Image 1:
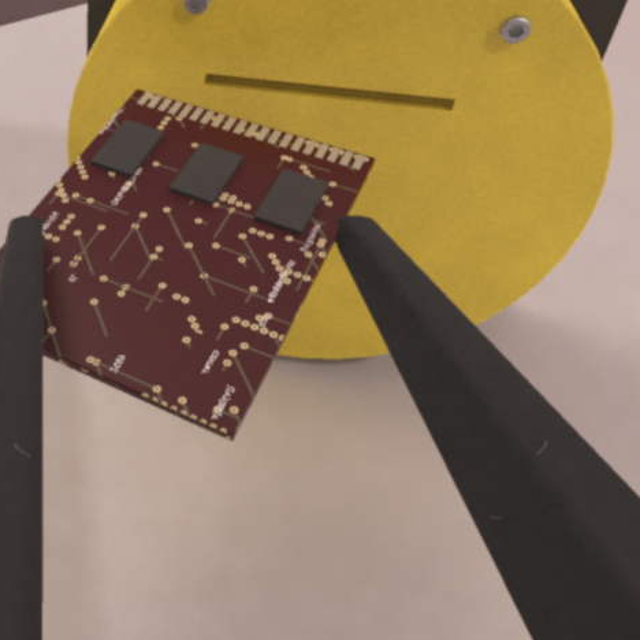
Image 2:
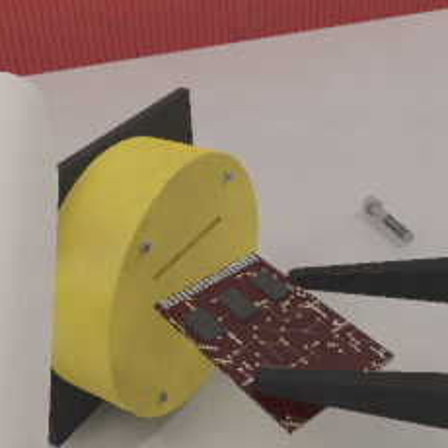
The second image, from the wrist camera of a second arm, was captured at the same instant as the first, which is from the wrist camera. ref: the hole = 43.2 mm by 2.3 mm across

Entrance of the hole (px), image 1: x=325, y=91
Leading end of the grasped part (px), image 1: x=249, y=124
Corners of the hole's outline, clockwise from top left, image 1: x=205, y=73, x=455, y=99, x=451, y=111, x=204, y=84
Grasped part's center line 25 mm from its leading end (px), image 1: x=186, y=216
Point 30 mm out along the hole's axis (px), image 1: x=325, y=183
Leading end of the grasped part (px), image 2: x=205, y=278
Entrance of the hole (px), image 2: x=188, y=247
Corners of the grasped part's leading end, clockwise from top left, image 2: x=154, y=304, x=252, y=251, x=251, y=255, x=153, y=307
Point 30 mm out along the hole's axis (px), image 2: x=267, y=270
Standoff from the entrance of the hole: 14.2 mm
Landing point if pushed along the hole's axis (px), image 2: x=168, y=266
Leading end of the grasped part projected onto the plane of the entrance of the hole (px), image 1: x=254, y=86
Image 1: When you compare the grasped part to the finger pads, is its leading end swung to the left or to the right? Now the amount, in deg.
32° right
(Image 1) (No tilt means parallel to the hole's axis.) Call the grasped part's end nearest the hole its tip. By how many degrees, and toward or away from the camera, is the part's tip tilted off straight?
7 degrees, toward the camera.
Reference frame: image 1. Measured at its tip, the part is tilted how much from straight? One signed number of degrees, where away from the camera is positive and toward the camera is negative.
-7°
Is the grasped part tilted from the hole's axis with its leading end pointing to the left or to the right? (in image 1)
Right
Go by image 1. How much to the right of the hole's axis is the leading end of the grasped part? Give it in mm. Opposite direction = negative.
-12.5
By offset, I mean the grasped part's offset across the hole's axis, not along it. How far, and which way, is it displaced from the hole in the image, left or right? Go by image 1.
12.5 mm left
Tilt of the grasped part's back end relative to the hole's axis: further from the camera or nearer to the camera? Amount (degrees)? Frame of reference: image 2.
8° nearer
